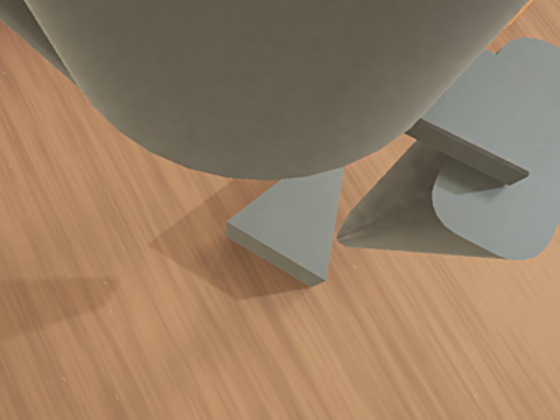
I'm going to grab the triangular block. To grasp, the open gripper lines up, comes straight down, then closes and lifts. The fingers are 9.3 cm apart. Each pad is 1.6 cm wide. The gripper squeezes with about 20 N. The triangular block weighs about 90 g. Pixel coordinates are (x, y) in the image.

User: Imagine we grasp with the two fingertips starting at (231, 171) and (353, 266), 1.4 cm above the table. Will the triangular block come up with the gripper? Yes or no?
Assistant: Yes
